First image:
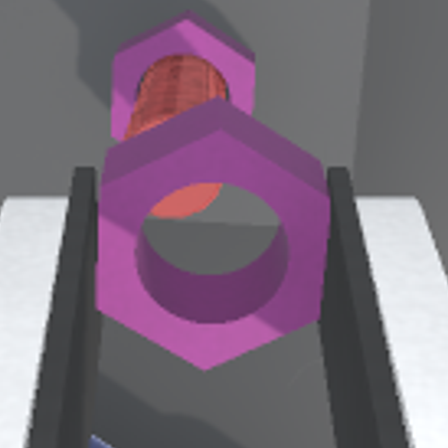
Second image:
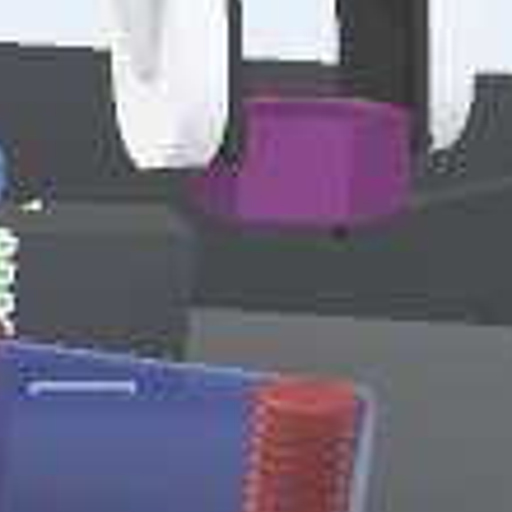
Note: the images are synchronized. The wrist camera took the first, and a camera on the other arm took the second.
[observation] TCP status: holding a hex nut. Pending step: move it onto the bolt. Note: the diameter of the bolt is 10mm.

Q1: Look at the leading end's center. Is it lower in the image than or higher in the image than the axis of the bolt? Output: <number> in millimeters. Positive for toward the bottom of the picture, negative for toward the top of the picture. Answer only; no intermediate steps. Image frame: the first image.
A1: -1.4

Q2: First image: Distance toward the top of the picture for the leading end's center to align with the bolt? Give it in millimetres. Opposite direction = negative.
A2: -1.4

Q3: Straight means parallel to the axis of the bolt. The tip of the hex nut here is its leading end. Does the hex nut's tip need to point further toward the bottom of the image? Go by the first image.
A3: Yes

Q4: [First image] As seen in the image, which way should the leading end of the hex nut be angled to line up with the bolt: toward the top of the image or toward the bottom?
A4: bottom

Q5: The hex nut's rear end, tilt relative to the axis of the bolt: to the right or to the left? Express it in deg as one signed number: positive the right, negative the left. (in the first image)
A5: 2

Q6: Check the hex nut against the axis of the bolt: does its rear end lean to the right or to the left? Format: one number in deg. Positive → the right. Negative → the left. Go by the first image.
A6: 2
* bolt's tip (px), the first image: (170, 168)
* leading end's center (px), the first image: (210, 210)
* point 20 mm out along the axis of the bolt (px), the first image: (157, 237)
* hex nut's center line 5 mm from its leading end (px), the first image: (211, 235)
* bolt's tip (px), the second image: (309, 393)
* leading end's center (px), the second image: (299, 208)
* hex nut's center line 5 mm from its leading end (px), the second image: (302, 150)
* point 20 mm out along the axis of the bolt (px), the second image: (334, 176)
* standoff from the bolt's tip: 17.7 mm
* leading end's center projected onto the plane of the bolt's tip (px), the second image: (278, 401)
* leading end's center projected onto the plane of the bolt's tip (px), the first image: (213, 153)
